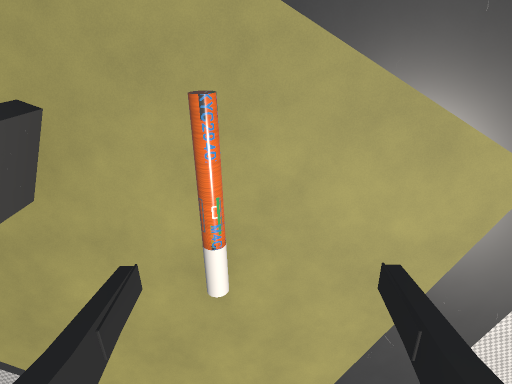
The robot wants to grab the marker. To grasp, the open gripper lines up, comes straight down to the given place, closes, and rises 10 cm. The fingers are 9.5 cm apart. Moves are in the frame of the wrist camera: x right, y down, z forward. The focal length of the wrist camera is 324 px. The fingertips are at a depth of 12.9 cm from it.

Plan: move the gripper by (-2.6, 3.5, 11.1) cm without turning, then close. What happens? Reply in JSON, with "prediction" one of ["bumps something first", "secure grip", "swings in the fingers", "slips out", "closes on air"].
{"prediction": "secure grip"}

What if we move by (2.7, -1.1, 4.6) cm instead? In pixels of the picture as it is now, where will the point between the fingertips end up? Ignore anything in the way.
(308, 233)

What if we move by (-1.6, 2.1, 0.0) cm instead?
(217, 328)

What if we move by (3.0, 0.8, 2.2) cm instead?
(322, 280)

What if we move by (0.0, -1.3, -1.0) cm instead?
(258, 247)

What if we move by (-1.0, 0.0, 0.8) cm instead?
(235, 271)
